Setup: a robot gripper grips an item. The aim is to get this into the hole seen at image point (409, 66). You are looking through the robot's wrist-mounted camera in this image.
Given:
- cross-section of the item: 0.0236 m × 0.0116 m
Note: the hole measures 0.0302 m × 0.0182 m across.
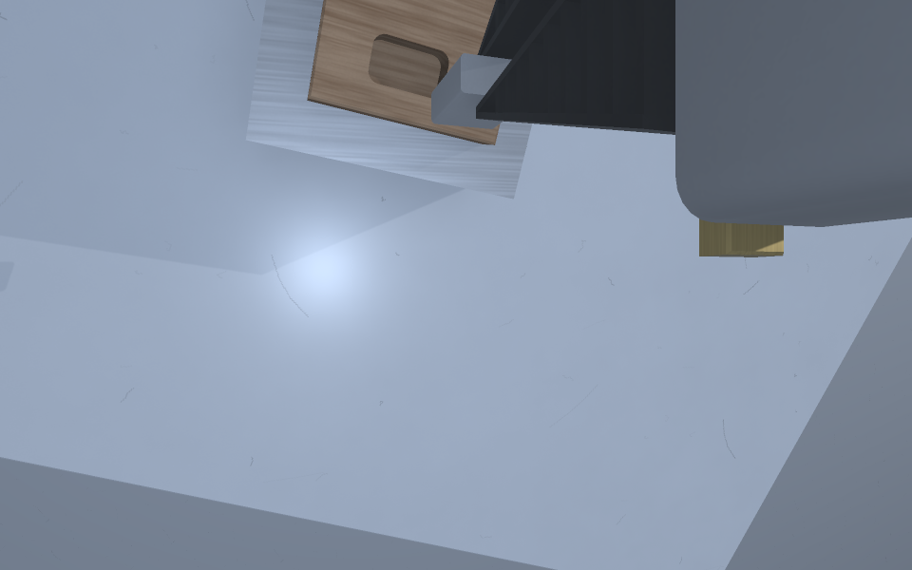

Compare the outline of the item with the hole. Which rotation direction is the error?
Counterclockwise

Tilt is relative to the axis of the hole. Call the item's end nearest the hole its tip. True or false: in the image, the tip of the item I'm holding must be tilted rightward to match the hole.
True

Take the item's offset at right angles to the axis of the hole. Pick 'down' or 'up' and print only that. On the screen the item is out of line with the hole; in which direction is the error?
down

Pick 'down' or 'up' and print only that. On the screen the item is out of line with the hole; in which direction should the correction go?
up

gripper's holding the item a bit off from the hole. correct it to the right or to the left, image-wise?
to the left

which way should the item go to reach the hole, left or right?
left

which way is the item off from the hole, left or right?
right

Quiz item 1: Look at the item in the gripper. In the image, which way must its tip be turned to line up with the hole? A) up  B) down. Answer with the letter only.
A

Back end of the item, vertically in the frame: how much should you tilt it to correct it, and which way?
15°, down

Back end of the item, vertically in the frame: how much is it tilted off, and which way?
15°, up
